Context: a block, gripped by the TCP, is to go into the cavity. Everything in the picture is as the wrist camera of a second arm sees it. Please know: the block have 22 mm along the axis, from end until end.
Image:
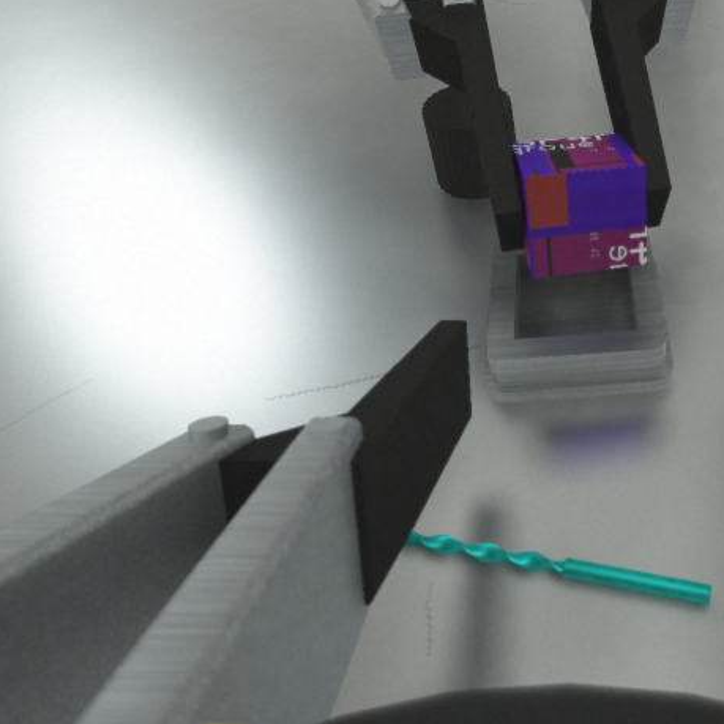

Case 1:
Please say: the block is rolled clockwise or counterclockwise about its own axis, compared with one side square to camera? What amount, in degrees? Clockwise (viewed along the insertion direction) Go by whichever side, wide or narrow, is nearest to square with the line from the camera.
Counterclockwise, 8 degrees
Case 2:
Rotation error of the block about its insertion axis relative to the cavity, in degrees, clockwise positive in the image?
-8
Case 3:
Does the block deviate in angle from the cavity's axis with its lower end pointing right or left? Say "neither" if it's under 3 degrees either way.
neither
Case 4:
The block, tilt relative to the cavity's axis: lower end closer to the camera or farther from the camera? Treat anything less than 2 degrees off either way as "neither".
Closer
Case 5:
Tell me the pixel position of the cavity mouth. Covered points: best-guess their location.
(574, 290)
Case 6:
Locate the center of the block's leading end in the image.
(580, 248)
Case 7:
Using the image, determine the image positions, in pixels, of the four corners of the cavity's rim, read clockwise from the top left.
(516, 254), (627, 246), (638, 329), (514, 339)
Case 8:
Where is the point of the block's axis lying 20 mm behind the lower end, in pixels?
(575, 164)
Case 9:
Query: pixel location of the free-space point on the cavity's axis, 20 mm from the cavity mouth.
(568, 227)
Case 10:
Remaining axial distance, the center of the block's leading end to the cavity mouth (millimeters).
14.2 mm
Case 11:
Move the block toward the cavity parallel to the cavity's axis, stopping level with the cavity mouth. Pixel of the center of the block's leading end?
(583, 291)
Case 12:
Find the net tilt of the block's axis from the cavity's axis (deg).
18 degrees
